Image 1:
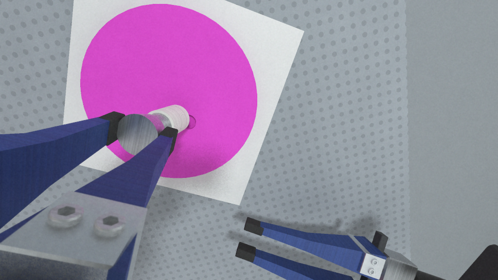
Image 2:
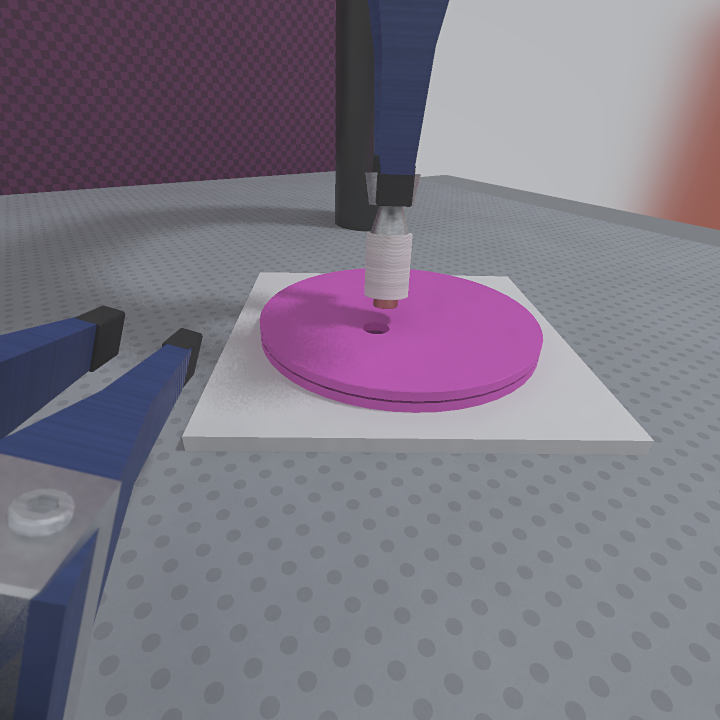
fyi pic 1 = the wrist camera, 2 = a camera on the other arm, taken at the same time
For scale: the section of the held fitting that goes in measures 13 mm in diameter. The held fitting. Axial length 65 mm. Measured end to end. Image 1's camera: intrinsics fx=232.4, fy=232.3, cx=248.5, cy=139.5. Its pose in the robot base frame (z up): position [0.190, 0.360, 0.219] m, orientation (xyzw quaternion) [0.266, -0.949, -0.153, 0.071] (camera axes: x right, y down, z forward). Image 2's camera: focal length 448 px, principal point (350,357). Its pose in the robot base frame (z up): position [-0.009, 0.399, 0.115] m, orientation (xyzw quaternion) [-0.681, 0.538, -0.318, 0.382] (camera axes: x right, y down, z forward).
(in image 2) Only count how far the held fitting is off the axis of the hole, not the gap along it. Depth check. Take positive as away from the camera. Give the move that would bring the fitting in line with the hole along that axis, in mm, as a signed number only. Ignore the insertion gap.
-8
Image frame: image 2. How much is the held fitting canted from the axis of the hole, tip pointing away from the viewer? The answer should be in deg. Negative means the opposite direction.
-9.6
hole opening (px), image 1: (188,122)
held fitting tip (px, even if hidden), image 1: (179,117)
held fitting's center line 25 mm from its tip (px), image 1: (166,122)
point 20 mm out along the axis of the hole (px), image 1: (183,128)
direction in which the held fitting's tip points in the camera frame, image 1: [0.10, -0.27, 0.96]
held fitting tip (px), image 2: (385,306)
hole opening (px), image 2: (375,328)
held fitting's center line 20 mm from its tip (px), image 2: (387,267)
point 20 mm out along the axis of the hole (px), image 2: (378,292)
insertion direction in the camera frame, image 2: [-0.02, 0.86, 0.51]
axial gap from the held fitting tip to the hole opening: 9 mm
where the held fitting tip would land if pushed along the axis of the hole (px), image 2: (384,321)
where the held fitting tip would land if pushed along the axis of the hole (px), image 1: (181,114)
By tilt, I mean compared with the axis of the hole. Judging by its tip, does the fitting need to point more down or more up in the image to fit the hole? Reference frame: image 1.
up
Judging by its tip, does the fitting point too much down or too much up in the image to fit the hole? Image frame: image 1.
down
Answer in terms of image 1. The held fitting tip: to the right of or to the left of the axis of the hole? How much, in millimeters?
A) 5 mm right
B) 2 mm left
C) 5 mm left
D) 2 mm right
C
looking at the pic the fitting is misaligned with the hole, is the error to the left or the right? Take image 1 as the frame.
to the left
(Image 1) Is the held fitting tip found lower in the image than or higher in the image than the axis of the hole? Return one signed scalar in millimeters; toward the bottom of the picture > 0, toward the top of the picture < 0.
-7
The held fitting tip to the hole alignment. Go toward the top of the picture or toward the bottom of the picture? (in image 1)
down
